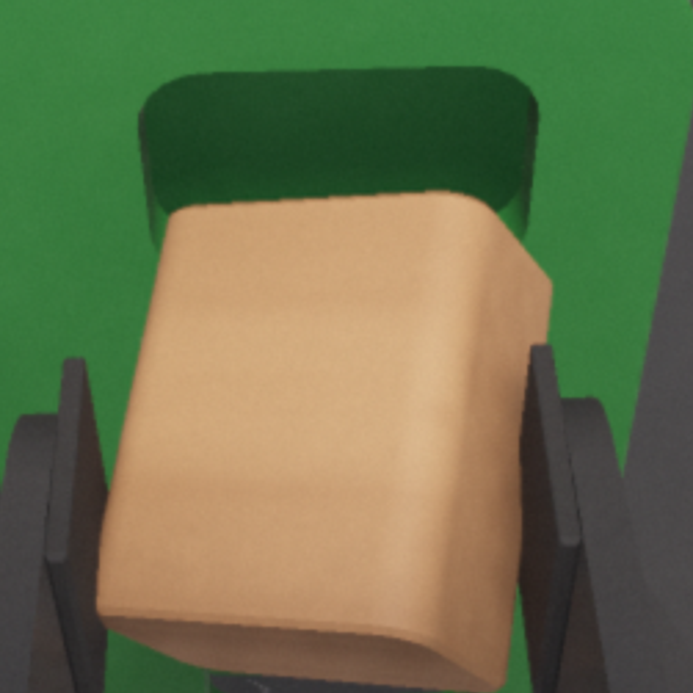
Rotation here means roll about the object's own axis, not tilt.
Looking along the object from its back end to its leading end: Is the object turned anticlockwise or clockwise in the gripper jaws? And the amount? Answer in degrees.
Anticlockwise, 26°
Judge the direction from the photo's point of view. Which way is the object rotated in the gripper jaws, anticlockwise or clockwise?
Anticlockwise
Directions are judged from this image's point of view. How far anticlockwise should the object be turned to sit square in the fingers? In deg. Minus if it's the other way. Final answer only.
-26
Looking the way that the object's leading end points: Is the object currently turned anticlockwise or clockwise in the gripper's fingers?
Anticlockwise
